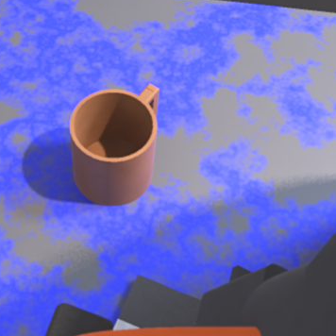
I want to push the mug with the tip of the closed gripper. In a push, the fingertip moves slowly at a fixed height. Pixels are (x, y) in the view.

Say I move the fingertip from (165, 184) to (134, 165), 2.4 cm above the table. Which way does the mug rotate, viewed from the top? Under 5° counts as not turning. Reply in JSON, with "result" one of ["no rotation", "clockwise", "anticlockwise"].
{"result": "no rotation"}

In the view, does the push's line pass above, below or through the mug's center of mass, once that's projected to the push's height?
Through it

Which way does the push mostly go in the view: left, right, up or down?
left
